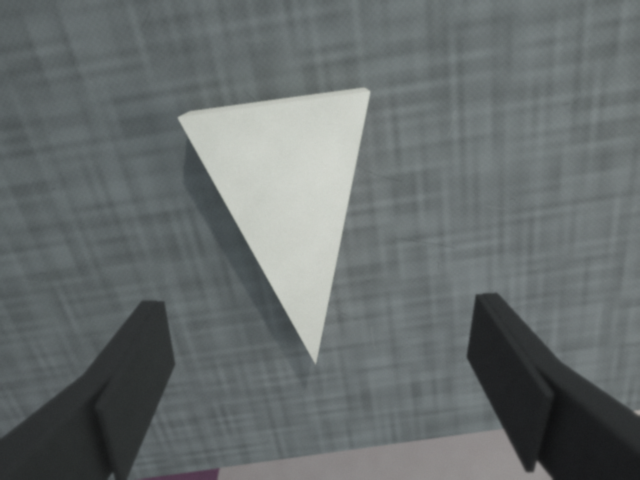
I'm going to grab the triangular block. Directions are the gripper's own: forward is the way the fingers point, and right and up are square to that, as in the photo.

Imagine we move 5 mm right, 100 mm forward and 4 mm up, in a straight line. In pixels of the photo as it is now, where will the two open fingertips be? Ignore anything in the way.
(241, 198) and (409, 195)

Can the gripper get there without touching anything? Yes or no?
No

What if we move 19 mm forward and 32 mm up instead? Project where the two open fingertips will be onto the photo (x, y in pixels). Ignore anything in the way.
(174, 194) and (460, 189)

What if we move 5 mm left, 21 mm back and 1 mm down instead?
(122, 394) and (481, 385)

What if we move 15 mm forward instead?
(185, 301) and (452, 296)

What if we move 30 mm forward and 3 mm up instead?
(196, 269) and (439, 264)

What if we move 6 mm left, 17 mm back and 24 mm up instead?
(99, 286) and (484, 278)

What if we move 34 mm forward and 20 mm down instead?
(206, 322) and (430, 317)
